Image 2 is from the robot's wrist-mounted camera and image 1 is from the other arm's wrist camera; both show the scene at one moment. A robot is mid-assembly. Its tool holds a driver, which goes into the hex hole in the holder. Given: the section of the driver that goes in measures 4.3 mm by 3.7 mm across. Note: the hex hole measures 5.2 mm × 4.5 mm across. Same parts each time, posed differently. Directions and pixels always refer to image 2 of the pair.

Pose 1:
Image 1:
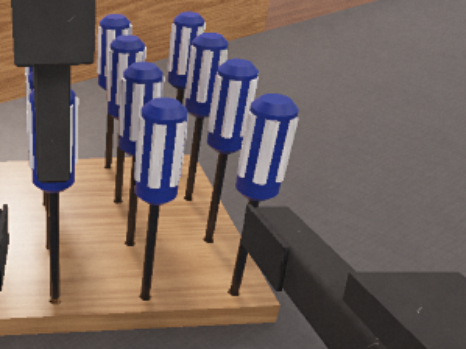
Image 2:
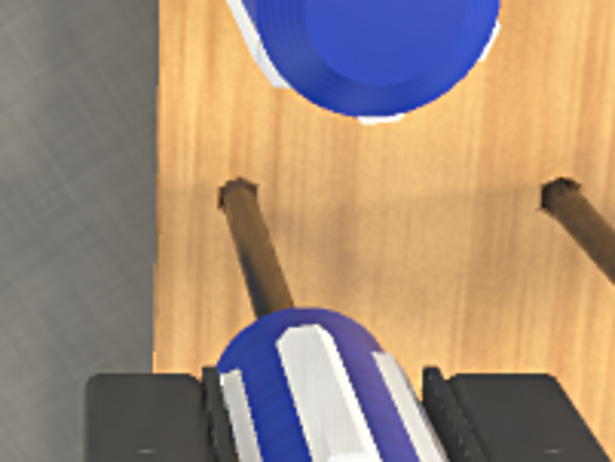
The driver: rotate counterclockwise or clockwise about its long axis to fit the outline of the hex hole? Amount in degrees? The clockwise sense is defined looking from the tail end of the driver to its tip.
0°

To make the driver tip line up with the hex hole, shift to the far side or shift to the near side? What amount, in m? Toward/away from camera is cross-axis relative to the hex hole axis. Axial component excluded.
0.000 m
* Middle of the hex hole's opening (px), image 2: (238, 197)
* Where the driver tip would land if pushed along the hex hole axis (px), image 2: (237, 197)

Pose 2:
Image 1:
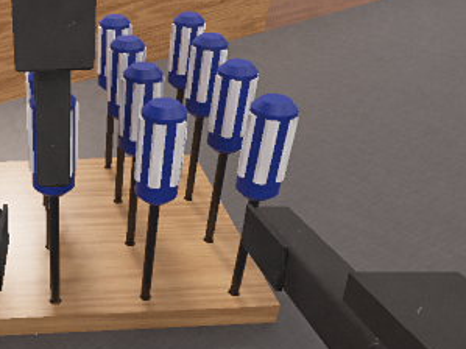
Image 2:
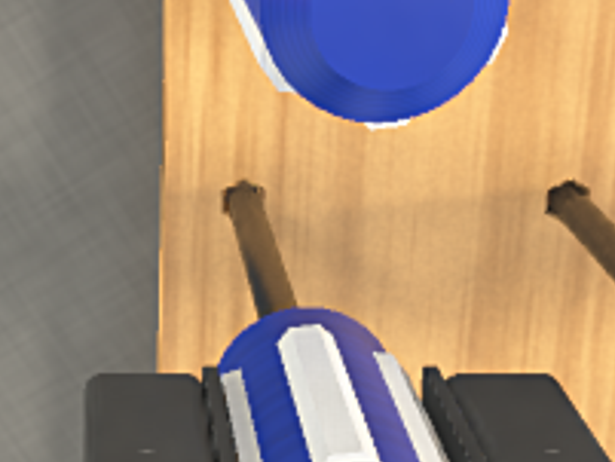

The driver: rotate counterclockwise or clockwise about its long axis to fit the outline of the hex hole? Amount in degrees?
0°

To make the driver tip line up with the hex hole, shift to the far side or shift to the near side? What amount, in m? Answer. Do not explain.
0.000 m
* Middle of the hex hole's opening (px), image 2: (243, 201)
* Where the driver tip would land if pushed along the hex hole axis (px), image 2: (243, 201)
